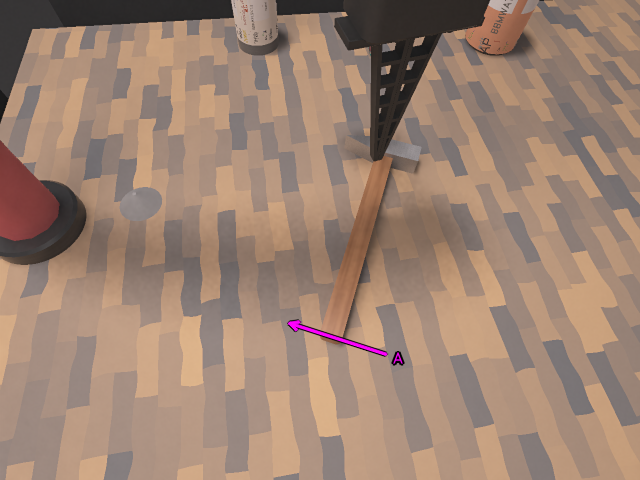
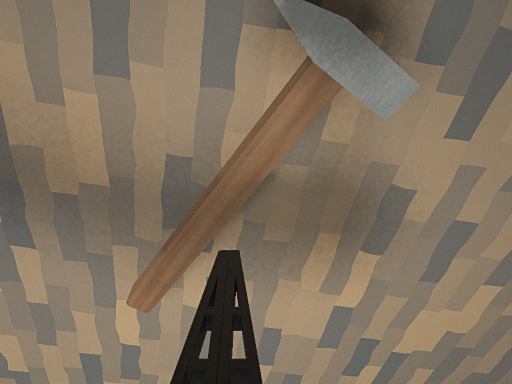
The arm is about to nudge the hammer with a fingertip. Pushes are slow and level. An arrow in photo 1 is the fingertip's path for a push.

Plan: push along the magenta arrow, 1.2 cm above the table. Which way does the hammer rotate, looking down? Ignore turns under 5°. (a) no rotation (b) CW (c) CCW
b
